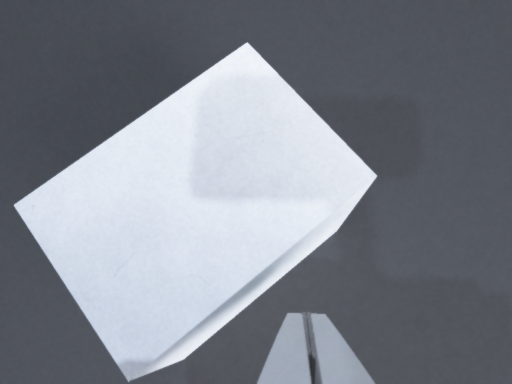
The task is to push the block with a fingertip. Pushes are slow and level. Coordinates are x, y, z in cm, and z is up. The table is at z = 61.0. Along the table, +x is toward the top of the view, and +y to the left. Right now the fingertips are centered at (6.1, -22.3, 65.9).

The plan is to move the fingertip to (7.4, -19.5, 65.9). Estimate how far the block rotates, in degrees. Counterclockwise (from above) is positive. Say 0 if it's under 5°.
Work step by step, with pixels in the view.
The push goes from (304, 332) to (200, 283).
In the view, it goes mostly left.
The center of mass is at (211, 220). Projected to the push's height, it's at (204, 207).
The push's line passes below the center of mass.
Pushing left, below the center of mass, turns it clockwise.
Answer: -19

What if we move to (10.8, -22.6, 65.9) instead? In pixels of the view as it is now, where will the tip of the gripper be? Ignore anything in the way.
(309, 166)

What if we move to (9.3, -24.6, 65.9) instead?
(378, 213)
